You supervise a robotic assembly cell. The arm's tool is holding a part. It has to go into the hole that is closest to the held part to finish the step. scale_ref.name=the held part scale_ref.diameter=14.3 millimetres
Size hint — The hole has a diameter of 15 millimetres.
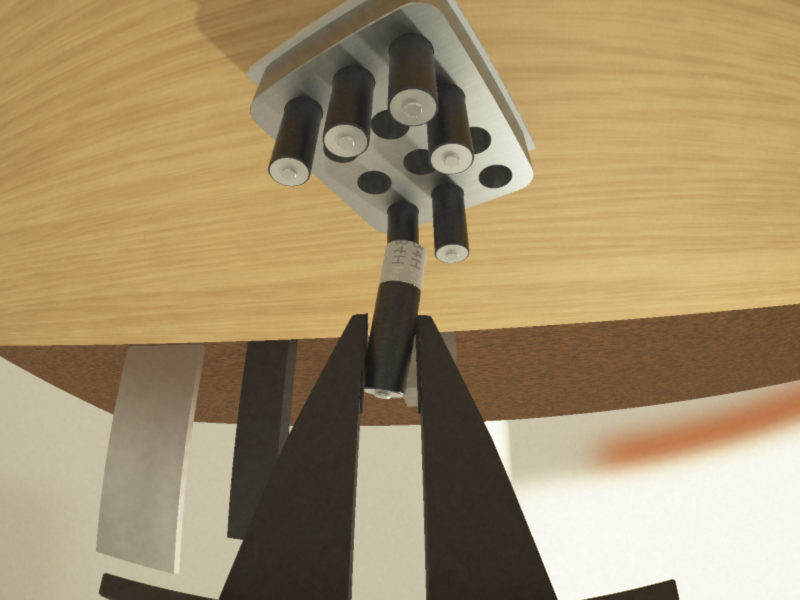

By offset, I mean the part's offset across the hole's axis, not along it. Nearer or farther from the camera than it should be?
nearer
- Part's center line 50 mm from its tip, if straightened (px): [406, 389]
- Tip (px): [406, 249]
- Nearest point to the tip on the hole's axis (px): [424, 252]

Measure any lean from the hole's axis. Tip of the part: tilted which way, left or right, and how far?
9° to the right

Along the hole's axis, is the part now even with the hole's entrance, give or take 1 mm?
No
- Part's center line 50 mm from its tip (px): [382, 393]
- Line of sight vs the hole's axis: 43°
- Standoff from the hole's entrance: 46 mm
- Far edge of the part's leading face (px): [407, 258]
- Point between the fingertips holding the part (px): [391, 320]

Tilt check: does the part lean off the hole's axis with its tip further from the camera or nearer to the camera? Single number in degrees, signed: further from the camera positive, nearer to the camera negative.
-8

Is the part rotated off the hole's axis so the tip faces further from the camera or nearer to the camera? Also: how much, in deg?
Nearer, 8°

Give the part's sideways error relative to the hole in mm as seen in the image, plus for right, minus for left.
-6 mm
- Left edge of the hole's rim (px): [403, 162]
